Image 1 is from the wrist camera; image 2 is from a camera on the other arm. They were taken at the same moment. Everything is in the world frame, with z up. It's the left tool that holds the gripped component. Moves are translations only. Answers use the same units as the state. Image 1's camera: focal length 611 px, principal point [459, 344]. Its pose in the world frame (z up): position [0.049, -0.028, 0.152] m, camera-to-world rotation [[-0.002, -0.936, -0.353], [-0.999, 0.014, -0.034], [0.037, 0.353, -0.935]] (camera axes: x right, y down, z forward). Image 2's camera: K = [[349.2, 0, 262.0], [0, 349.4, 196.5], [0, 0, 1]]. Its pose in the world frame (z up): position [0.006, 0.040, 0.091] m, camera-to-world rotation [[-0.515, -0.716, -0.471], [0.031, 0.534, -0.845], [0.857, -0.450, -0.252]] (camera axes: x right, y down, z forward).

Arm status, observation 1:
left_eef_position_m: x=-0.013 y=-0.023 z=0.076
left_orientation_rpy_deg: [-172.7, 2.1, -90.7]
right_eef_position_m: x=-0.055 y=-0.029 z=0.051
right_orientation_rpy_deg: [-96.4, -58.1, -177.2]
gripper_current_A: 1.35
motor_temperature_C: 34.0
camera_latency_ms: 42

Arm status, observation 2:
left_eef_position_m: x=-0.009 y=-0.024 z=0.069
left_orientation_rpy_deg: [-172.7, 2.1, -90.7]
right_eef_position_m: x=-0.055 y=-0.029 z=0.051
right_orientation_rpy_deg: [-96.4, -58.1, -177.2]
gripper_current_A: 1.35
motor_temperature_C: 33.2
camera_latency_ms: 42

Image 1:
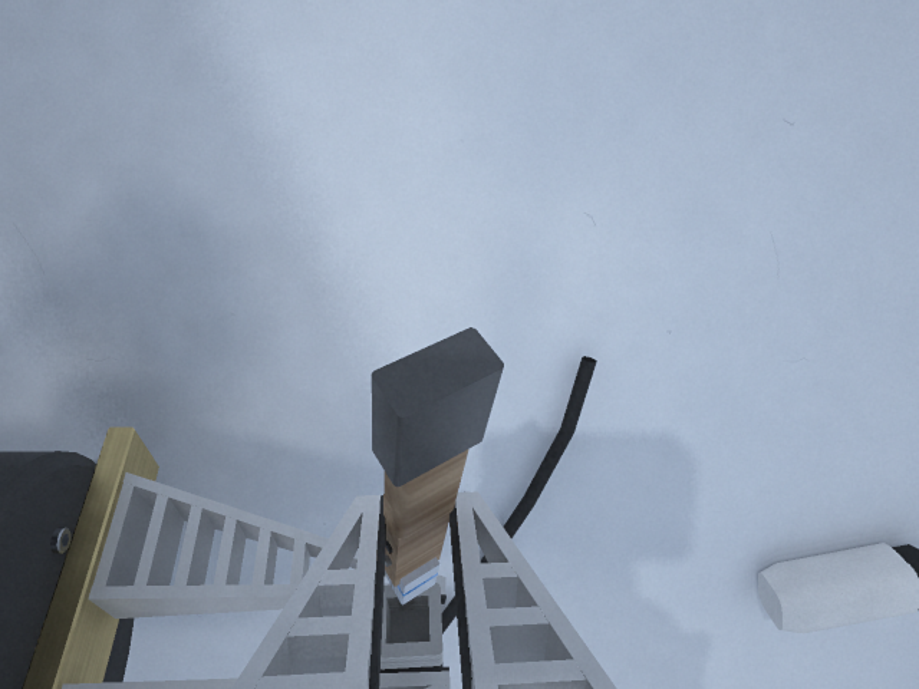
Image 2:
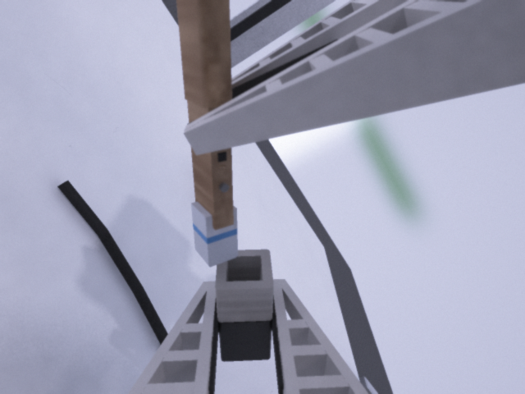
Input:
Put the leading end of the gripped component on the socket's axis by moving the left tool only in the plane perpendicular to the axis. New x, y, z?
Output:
x=-0.012 y=-0.024 z=0.074
